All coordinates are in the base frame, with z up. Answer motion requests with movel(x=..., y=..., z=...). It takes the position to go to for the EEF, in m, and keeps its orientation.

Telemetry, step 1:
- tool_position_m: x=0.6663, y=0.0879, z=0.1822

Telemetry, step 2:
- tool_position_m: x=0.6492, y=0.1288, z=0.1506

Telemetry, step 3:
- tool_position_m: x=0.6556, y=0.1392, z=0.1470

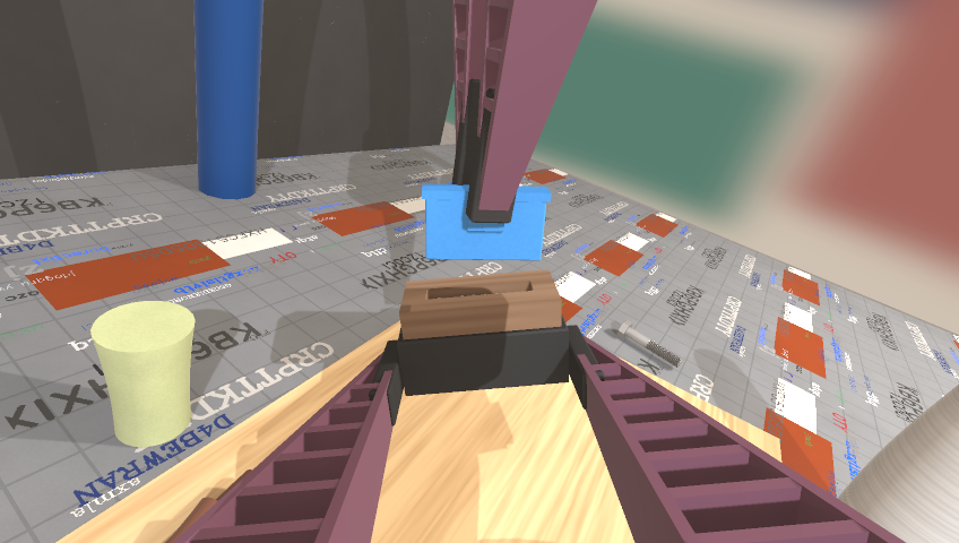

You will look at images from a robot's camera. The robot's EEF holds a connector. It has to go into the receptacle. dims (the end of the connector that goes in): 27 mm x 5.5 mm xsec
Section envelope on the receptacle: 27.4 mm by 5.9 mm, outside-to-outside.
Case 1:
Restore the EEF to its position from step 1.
movel(x=0.6663, y=0.0879, z=0.1822)
